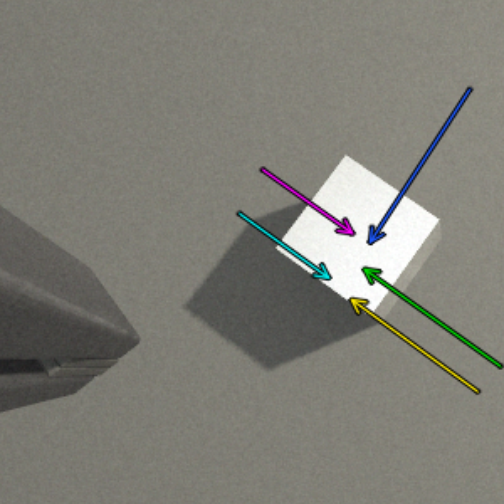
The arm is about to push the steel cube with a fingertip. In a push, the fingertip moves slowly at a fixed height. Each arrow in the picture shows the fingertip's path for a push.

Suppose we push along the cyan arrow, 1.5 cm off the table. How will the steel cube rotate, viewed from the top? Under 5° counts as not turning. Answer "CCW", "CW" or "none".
CCW
